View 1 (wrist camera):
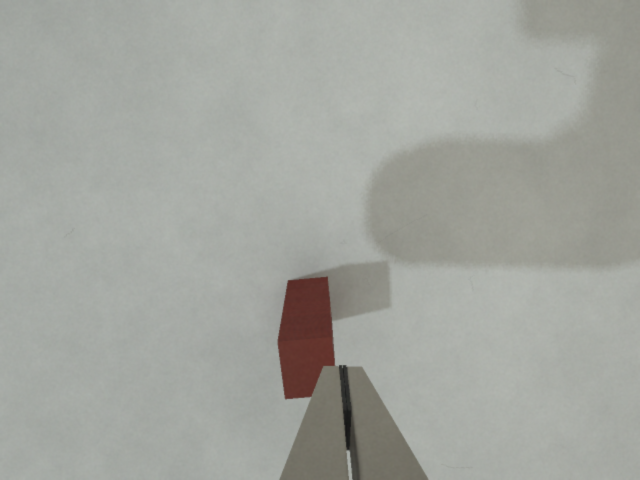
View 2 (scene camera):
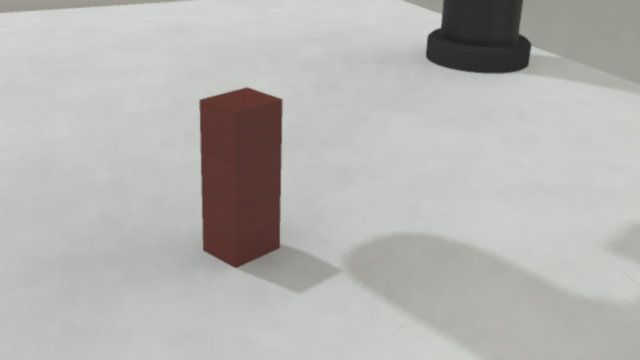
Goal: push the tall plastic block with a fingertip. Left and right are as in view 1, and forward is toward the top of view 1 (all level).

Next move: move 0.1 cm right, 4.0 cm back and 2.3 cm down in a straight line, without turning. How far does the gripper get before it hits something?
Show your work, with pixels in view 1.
Path of the gripper's tip: (341, 383) to (341, 441)
Height above the table: 12.4 cm to 10.0 cm
Nothing is in the way.
Answer: All the way
